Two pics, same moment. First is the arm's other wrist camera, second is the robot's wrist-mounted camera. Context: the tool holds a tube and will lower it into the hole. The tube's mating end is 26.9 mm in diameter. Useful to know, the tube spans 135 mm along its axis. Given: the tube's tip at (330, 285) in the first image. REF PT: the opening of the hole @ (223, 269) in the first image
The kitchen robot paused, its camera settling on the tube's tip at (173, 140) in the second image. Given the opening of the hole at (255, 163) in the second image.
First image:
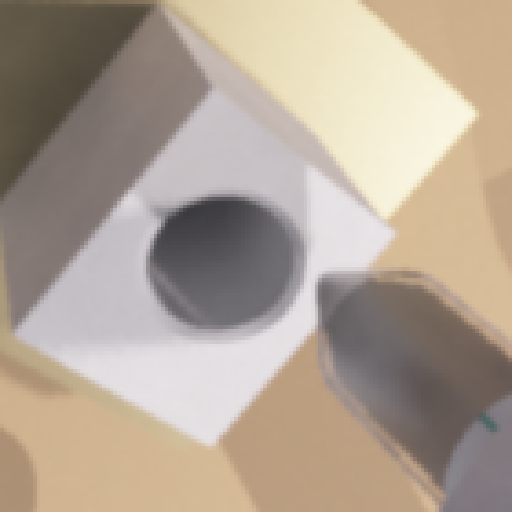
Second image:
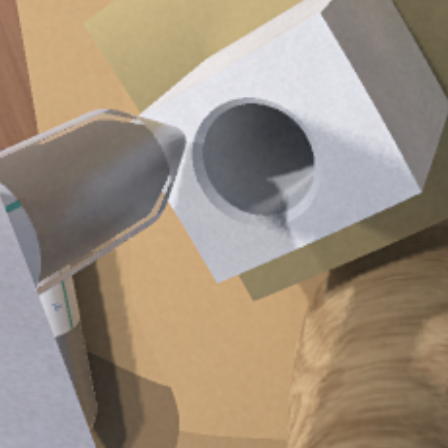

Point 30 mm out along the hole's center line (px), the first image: (258, 342)
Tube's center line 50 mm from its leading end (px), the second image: (40, 211)
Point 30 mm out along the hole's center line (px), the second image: (213, 216)
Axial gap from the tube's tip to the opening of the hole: 8 mm
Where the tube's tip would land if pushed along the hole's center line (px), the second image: (185, 128)
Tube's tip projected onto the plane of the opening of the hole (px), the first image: (319, 268)
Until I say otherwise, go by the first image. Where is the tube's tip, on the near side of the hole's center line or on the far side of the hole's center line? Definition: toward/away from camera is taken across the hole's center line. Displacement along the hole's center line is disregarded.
Far side
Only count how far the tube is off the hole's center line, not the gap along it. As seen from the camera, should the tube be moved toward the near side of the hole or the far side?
near
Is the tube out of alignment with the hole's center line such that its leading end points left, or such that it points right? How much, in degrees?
Left, 8.8°
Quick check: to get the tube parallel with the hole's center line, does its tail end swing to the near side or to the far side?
Near side
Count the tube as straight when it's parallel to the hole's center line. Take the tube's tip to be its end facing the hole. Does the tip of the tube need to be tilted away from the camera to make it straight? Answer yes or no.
yes
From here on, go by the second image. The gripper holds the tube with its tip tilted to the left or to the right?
The tip is tilted to the right.
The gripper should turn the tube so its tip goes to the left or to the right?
So the tip goes to the left.
